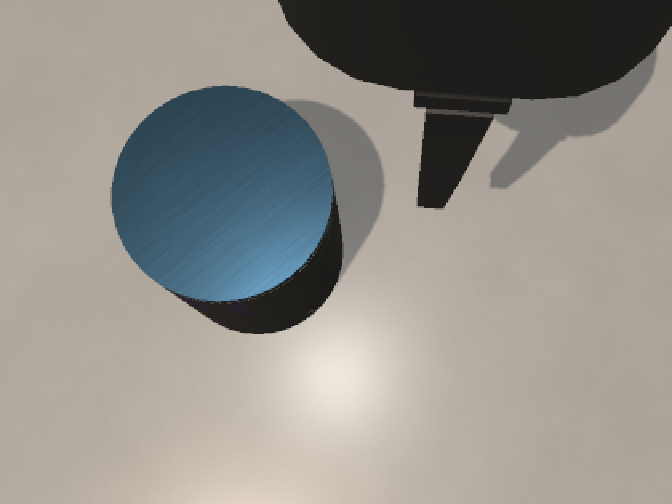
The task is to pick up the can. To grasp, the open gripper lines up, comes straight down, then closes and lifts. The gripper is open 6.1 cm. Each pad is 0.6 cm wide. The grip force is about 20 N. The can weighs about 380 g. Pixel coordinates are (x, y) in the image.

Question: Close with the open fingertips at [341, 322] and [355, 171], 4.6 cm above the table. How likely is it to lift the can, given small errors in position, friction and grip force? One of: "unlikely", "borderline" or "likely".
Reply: unlikely
